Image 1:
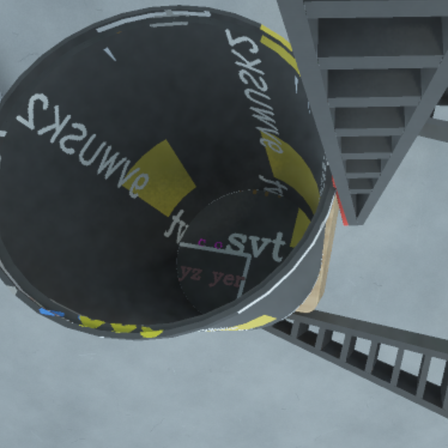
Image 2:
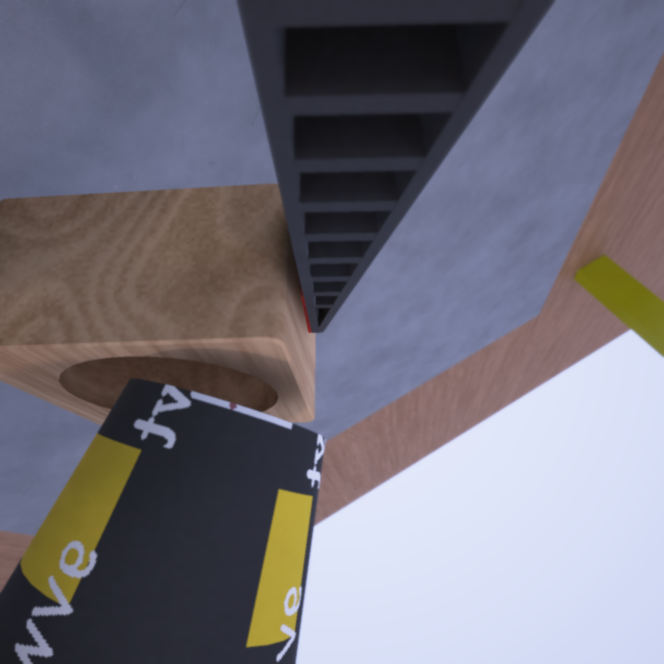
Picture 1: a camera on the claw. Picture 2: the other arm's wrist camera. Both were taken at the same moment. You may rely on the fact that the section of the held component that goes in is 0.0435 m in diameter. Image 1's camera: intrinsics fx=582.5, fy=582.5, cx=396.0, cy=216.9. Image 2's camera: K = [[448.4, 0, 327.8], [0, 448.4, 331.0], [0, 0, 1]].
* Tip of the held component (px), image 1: (248, 256)
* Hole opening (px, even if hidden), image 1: (233, 196)
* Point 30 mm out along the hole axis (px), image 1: (208, 188)
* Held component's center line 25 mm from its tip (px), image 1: (226, 230)
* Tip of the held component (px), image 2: (230, 411)
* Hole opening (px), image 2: (175, 394)
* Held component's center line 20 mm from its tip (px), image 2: (198, 505)
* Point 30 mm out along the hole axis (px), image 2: (155, 527)
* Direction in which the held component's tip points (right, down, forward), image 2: [0.27, -0.92, 0.29]
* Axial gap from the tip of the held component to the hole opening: 7 mm
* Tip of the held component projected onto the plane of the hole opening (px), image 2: (233, 381)
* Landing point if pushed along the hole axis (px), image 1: (253, 255)

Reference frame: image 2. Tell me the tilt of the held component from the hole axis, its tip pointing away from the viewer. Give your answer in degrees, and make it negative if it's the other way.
-12

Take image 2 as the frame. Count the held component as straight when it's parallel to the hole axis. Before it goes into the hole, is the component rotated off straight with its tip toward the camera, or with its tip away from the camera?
It's rotated with its tip toward the camera.

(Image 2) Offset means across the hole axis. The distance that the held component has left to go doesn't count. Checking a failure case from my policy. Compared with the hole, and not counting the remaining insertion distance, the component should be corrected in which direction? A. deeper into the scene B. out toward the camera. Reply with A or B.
A

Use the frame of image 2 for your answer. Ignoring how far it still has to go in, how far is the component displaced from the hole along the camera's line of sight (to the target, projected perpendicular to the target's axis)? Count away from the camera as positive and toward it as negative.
-14 mm

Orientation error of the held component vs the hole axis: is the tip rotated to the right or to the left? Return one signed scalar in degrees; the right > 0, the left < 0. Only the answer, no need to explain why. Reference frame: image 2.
13

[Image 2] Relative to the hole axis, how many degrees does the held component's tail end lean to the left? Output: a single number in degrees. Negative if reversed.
13

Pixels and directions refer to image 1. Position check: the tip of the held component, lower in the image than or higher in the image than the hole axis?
Lower
